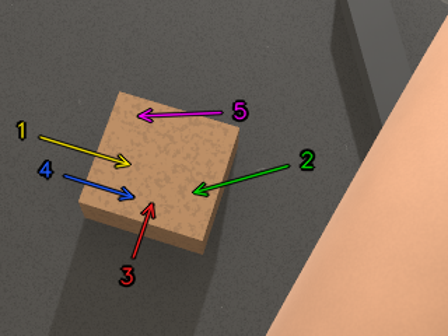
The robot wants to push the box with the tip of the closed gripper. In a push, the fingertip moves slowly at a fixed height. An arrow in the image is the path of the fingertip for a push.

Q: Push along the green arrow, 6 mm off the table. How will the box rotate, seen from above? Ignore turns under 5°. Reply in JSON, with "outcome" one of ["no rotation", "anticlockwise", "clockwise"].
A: {"outcome": "clockwise"}
